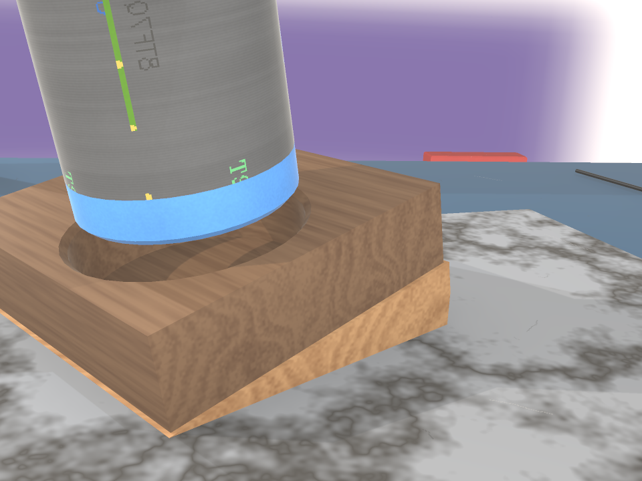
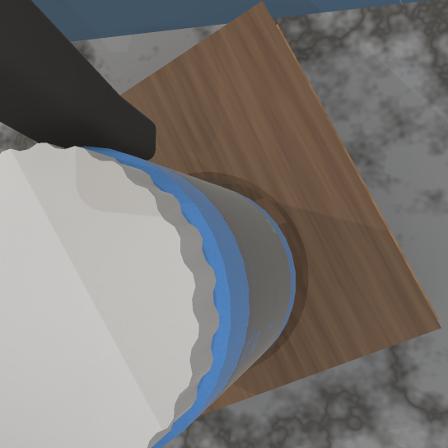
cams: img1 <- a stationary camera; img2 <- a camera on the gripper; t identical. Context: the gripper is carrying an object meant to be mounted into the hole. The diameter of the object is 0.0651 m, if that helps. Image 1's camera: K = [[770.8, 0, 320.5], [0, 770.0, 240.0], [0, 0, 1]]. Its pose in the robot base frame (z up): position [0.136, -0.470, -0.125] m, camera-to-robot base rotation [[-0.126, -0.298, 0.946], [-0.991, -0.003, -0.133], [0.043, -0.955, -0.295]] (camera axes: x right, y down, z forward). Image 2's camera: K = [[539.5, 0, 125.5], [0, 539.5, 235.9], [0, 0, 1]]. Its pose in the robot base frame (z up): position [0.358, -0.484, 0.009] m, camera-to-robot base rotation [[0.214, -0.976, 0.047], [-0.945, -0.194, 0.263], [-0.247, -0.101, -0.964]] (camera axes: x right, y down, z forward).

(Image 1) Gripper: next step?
Move the object 2.0 mm to the left. Then guide it straight in.
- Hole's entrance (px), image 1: (186, 221)
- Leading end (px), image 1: (189, 198)
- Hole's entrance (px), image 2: (201, 273)
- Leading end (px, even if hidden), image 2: (200, 278)
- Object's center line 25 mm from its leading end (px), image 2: (176, 283)
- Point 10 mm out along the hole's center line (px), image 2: (193, 275)
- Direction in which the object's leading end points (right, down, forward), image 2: [0.42, 0.01, 0.91]
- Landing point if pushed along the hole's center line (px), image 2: (206, 277)
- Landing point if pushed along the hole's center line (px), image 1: (193, 221)
